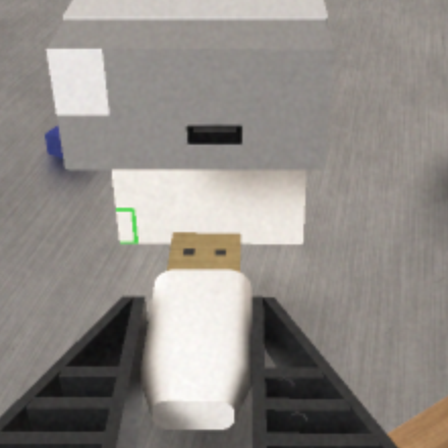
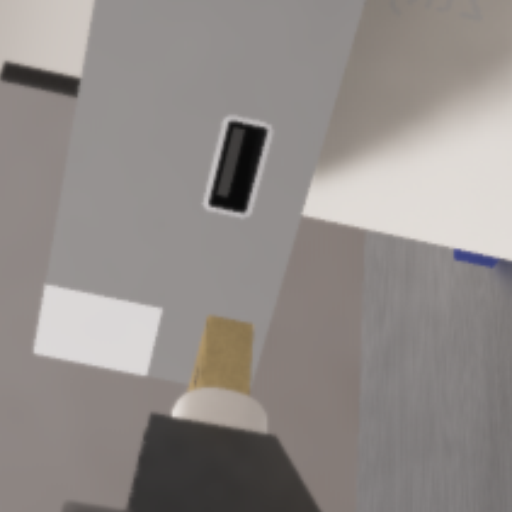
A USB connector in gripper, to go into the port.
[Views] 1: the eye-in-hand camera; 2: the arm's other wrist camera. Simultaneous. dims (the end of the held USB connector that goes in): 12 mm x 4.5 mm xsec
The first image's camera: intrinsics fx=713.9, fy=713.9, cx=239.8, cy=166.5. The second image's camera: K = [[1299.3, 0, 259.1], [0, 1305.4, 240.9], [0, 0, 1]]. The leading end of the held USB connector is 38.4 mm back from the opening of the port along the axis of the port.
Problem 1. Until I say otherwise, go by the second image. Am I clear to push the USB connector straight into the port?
Yes. It's lined up and straight, so guide it straight in.
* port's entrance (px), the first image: (214, 134)
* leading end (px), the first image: (206, 242)
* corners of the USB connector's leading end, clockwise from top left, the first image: (172, 231), (240, 231), (240, 252), (173, 251)
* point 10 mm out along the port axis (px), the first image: (212, 158)
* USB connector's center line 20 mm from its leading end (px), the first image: (200, 323)
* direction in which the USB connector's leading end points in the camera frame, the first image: [0.01, -0.53, 0.85]
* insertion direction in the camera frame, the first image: [0.01, -0.53, 0.85]
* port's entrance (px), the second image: (237, 167)
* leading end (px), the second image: (218, 366)
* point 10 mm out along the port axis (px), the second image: (233, 211)
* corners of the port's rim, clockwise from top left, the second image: (228, 119), (268, 128), (245, 214), (207, 205)
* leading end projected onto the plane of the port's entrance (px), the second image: (237, 166)
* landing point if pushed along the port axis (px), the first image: (215, 134)
